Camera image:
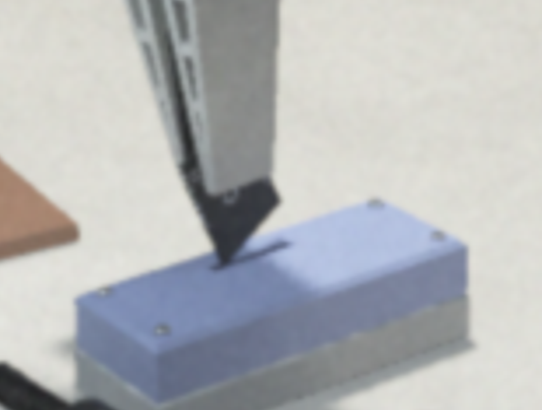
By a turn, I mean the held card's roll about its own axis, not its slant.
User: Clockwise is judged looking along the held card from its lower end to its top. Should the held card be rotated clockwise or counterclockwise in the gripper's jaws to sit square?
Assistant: counterclockwise
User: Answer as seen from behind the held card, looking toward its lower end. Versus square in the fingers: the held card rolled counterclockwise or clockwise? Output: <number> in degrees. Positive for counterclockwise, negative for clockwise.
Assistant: 11
